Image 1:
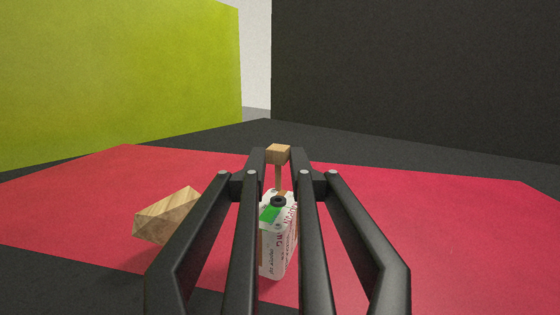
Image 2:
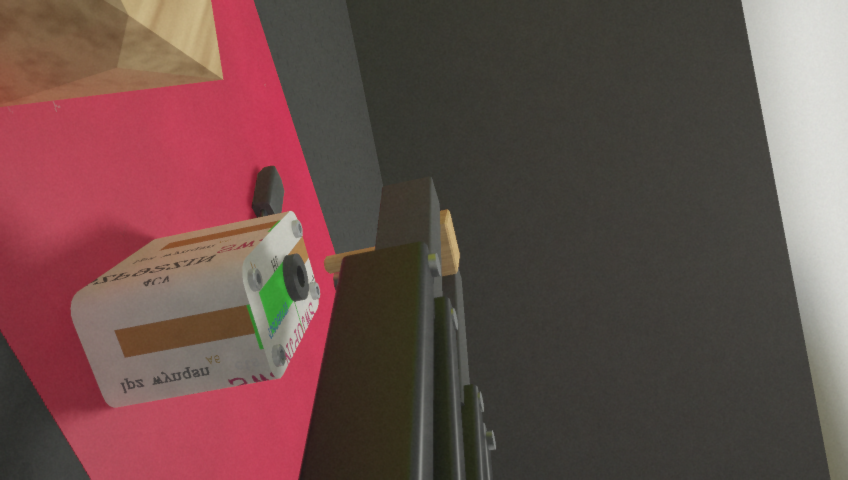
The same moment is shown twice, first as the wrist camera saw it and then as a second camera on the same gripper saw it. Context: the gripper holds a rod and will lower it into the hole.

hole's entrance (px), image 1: [278, 199]
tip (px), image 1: [278, 190]
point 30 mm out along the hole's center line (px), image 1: [279, 164]
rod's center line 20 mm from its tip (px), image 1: [278, 167]
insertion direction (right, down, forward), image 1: [-0.03, 0.93, 0.36]
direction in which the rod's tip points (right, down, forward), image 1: [0.00, 0.92, 0.39]
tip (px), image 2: [325, 265]
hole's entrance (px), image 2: [300, 276]
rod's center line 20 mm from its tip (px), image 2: [395, 251]
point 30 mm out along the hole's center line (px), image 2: [407, 255]
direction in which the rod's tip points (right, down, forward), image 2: [-0.97, 0.19, 0.15]
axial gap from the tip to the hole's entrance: 7.0 mm
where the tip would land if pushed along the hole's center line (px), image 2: [301, 270]
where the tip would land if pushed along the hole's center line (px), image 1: [278, 198]
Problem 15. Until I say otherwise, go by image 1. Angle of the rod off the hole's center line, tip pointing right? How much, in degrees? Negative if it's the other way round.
+1
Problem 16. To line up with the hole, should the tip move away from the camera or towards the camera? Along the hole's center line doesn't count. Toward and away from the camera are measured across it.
towards
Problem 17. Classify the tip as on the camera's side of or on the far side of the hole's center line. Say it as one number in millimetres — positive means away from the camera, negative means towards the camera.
+2.4
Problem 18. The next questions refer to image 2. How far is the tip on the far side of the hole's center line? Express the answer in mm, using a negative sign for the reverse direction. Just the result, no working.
+1.8
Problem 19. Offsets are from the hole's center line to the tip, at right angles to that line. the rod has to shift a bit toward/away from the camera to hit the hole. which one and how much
toward, 1.8 mm
